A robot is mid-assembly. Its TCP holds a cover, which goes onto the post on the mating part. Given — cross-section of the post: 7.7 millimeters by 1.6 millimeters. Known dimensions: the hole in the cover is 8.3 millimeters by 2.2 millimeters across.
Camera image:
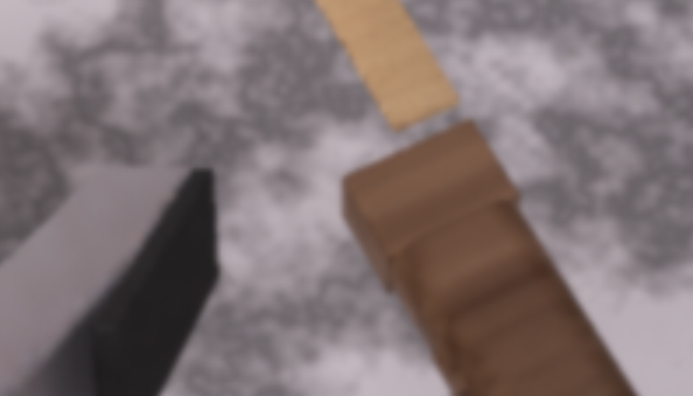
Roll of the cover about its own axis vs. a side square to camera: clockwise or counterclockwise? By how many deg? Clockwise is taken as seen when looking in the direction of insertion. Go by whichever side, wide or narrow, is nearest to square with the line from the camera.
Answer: clockwise, 15.8°

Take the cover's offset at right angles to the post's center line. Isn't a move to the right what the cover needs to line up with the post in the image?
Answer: Yes

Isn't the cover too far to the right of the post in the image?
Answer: No

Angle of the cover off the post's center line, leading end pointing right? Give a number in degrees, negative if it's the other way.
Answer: -0.8

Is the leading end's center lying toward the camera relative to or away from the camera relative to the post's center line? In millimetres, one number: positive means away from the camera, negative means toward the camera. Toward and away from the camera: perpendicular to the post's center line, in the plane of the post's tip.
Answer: -5.0

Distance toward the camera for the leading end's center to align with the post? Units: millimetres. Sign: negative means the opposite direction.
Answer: -5.0

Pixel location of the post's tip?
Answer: x=427, y=116

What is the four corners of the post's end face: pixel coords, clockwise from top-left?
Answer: x=395, y=127, x=460, y=98, x=459, y=106, x=395, y=135

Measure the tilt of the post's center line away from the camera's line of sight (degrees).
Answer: 64.1°

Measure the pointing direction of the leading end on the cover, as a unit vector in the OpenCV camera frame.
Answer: [-0.51, -0.79, 0.35]

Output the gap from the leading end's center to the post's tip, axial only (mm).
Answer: 6.0 mm

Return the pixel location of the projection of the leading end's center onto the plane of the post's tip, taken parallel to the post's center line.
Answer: x=378, y=121
